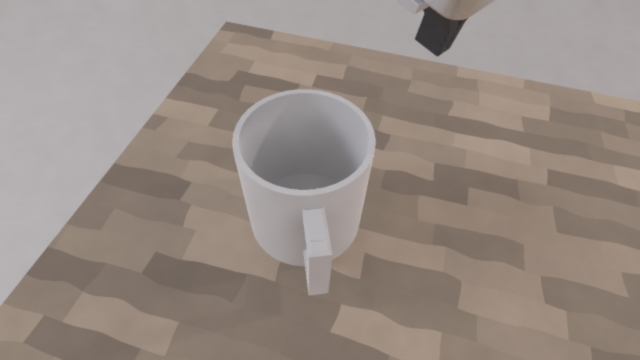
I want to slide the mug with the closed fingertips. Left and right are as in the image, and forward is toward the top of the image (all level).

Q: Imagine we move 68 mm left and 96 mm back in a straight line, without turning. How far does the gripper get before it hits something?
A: All the way
